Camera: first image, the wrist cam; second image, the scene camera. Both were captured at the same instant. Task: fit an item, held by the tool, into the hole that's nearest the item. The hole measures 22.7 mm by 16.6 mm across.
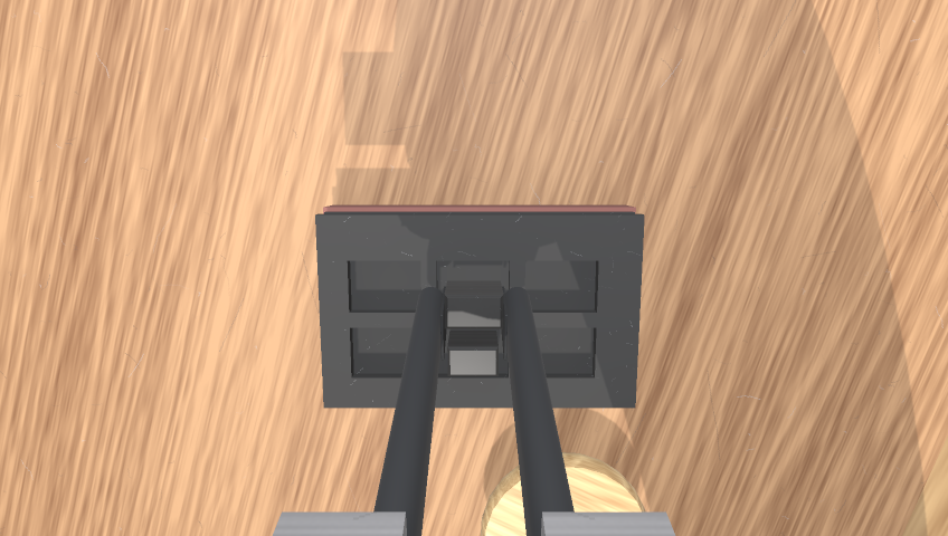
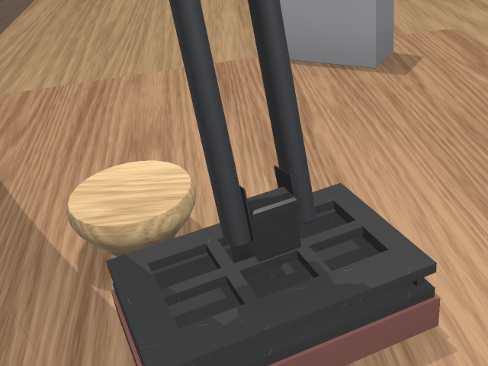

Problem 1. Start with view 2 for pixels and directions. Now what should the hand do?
It's lined up and straight, so slide it straight in.
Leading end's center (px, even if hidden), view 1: (473, 295)
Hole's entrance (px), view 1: (473, 287)
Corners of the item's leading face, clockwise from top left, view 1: (450, 283), (497, 283), (497, 308), (450, 308)
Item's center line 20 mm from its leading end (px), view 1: (473, 312)
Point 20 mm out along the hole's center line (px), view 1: (472, 301)
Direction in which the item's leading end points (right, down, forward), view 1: [0.00, -0.16, 0.99]
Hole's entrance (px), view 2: (278, 273)
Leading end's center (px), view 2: (274, 248)
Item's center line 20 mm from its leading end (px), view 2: (268, 198)
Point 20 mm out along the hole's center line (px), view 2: (273, 225)
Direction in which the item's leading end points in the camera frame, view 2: [0.11, 0.85, 0.51]
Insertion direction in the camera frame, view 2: [0.11, 0.85, 0.51]
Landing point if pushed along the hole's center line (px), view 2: (276, 272)
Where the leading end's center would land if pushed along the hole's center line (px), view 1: (473, 289)
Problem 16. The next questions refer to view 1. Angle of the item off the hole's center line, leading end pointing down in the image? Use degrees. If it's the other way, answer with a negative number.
0
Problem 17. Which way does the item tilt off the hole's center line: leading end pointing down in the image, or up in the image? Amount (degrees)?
0°
